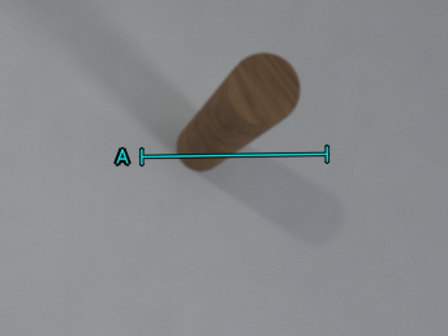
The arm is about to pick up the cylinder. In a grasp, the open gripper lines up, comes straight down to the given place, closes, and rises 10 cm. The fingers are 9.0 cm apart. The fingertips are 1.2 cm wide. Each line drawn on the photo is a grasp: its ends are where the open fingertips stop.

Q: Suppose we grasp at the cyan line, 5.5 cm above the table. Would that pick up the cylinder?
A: No.
